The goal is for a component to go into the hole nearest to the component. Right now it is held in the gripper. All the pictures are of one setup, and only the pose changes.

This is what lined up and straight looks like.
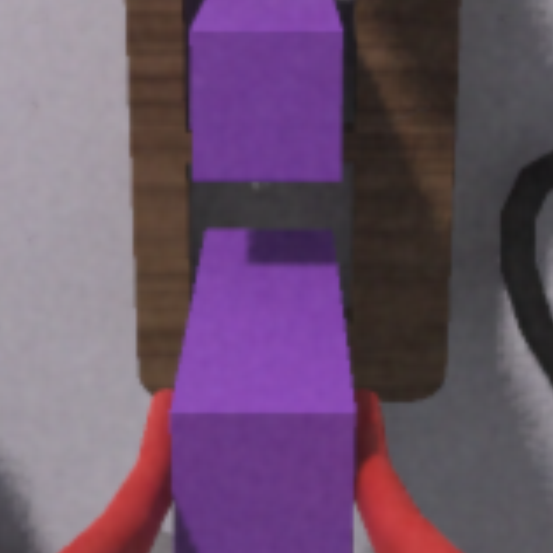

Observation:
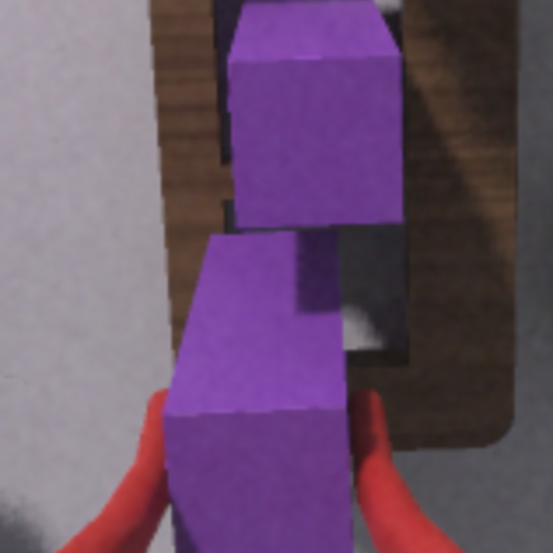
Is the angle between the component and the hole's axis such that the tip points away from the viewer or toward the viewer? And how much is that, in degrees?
0°

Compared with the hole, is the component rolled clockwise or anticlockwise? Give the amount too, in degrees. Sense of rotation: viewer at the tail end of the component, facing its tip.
1° anticlockwise

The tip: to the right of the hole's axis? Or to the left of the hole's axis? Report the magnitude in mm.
6 mm left

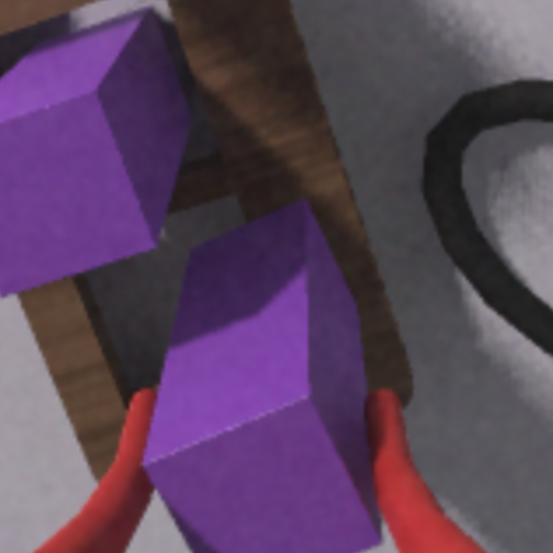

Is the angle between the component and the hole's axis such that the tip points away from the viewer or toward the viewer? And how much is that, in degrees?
1° toward

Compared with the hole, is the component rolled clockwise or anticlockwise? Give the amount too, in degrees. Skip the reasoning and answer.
6° anticlockwise

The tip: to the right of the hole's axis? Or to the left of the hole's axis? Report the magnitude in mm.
12 mm right

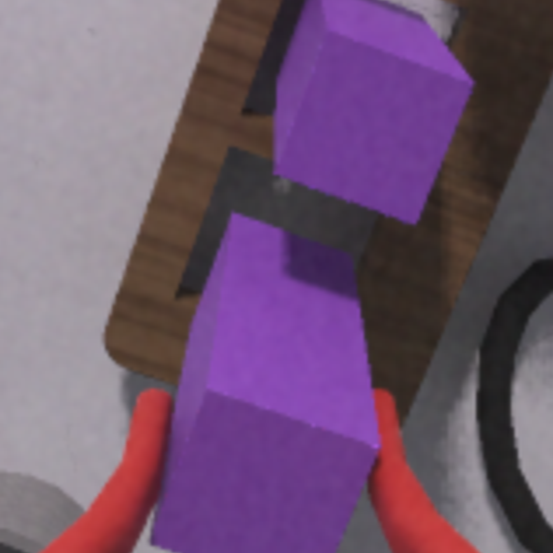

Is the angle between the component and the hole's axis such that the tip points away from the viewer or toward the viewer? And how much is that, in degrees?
0°

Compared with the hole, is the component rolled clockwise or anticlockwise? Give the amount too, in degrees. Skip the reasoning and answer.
0°

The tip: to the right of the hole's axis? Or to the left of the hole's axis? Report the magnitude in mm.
1 mm left

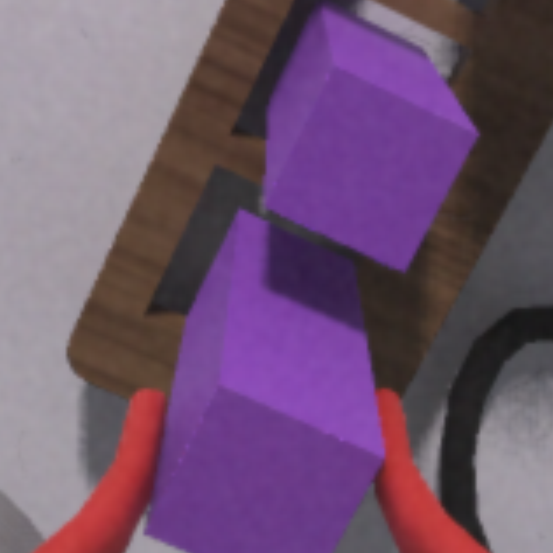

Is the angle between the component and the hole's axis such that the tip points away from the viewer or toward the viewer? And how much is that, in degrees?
0°

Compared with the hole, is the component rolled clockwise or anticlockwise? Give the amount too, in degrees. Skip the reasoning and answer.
0°

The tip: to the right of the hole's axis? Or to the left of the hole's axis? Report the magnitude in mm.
2 mm right

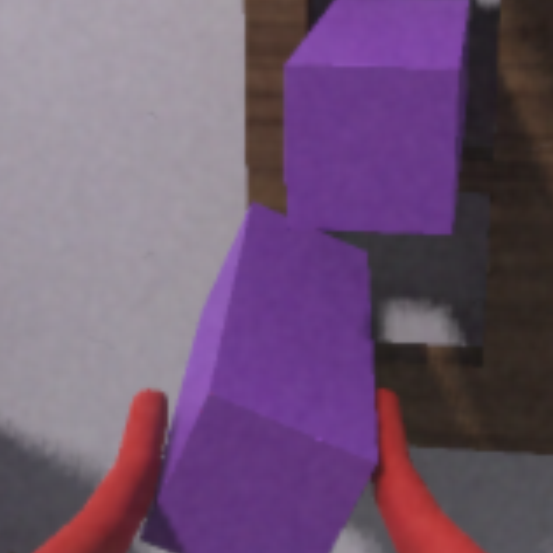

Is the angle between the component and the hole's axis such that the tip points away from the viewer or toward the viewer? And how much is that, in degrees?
2° away

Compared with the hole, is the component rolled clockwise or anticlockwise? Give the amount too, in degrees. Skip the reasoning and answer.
24° clockwise

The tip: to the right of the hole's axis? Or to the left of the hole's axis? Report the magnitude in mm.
14 mm left

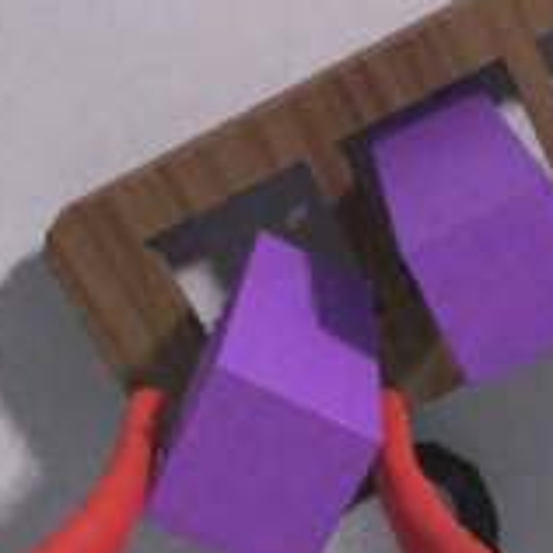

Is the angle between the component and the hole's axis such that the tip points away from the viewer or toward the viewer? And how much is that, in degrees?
4° away

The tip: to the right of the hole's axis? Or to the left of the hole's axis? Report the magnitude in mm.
3 mm right
